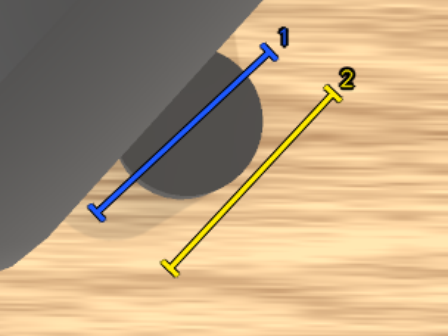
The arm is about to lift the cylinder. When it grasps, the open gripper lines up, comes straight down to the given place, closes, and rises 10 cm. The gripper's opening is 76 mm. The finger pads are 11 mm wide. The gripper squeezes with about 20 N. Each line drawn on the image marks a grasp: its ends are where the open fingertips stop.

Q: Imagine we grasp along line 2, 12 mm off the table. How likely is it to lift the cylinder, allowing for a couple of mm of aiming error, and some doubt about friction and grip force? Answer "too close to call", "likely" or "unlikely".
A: unlikely
